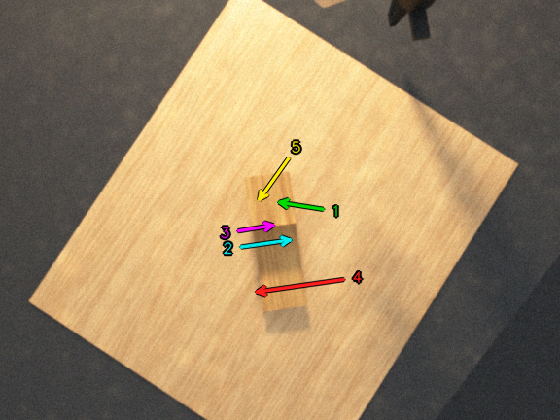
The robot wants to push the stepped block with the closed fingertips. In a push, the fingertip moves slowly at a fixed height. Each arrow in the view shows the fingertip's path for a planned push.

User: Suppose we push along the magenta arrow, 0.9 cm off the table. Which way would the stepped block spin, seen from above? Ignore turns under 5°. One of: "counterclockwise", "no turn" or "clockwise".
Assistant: no turn
